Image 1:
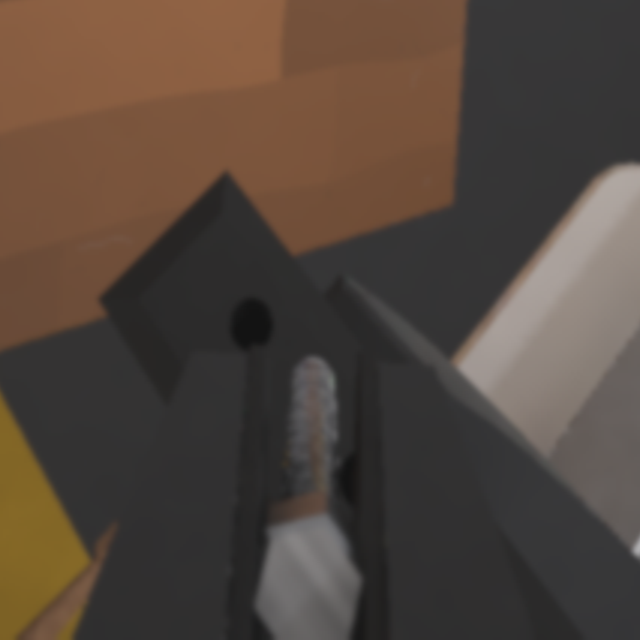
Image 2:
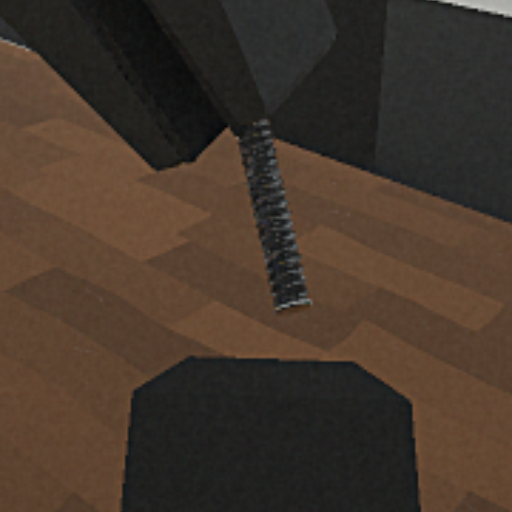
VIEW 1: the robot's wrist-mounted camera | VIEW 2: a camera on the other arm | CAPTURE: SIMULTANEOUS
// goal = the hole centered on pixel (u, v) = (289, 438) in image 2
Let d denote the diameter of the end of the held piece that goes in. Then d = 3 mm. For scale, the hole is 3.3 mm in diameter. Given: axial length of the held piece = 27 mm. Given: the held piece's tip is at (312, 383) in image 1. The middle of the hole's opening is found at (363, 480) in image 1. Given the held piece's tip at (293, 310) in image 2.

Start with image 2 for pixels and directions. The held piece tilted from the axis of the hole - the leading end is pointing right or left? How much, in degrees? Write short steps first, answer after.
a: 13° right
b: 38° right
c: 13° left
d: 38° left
Leading end at (293, 310)
10 mm back along its center line: (263, 173)
If it were straight, that would be at (292, 180)
The difference has a component of 29.5 px left
At about 12.6 px/mm, that's 29.5 / 12.6 = 2.3 mm
Its rear end leans asin(2.3 / 10) = 13° that way, so its leading end points right
Answer: a

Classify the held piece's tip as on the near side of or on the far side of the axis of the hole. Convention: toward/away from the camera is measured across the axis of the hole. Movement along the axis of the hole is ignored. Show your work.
Leading end at (293, 310), hole at (289, 438)
Gap along the axis ≈ 9.9 mm
Pushed straight in, it lands at (295, 467)
Its miss has a component of 29.1 px to the far side
Scale that way ≈ 4.56 px/mm
Offset = 29.1 / 4.56 = 6.4 mm
Answer: Far side

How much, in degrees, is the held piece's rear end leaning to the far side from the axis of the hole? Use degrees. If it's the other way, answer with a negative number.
-11
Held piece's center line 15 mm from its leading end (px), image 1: (310, 476)
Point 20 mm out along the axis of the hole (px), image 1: (392, 490)
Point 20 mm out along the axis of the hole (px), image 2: (288, 138)
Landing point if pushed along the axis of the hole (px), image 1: (306, 389)

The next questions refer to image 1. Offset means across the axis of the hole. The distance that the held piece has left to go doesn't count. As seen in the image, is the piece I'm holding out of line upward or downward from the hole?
upward

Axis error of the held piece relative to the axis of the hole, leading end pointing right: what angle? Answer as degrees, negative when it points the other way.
3

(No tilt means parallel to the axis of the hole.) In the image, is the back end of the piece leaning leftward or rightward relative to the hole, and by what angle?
Leftward, 3°
